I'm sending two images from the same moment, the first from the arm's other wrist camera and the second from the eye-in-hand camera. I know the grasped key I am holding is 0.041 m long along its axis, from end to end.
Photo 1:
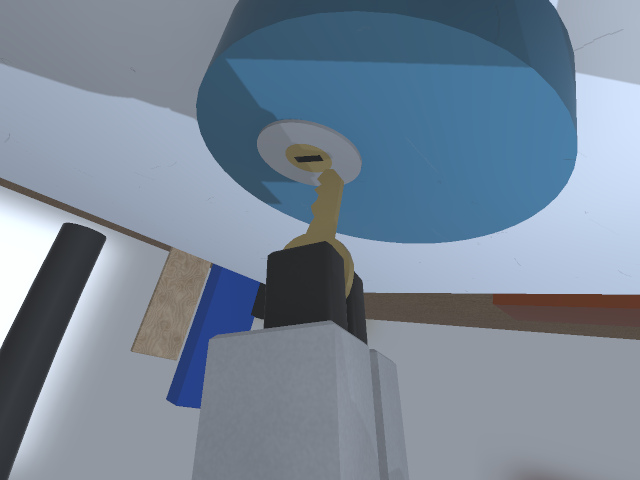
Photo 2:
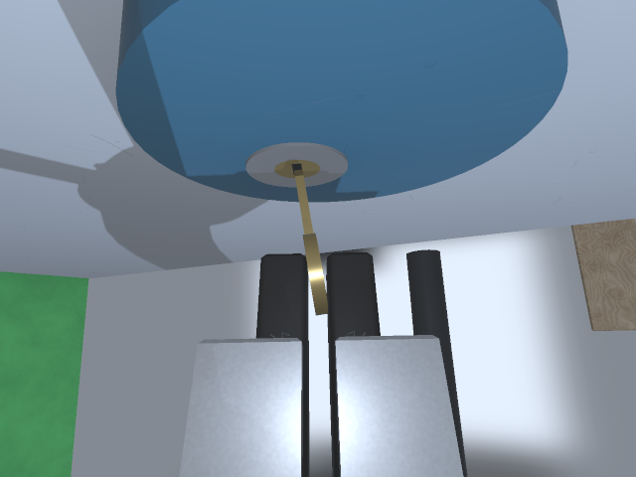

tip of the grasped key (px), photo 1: (330, 170)
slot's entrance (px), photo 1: (308, 158)
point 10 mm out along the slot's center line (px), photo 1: (300, 187)
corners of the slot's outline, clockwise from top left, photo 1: (293, 156), (319, 154), (323, 160), (298, 162)
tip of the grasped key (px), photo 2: (298, 171)
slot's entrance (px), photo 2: (297, 169)
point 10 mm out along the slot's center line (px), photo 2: (298, 199)
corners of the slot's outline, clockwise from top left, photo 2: (291, 163), (301, 163), (302, 174), (293, 175)
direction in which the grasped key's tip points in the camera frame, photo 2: [-0.17, -0.96, 0.21]
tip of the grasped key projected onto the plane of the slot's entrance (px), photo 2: (297, 158)
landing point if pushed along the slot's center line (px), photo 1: (334, 158)

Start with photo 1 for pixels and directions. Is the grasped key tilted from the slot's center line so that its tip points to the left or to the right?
left

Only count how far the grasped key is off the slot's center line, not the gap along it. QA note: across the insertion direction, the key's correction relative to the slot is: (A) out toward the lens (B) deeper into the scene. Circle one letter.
B

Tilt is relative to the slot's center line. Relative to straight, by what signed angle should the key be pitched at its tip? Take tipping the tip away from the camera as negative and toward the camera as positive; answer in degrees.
-6°

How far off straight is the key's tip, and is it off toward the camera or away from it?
6°, toward the camera

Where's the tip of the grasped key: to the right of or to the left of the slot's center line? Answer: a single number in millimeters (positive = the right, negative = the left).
7.2
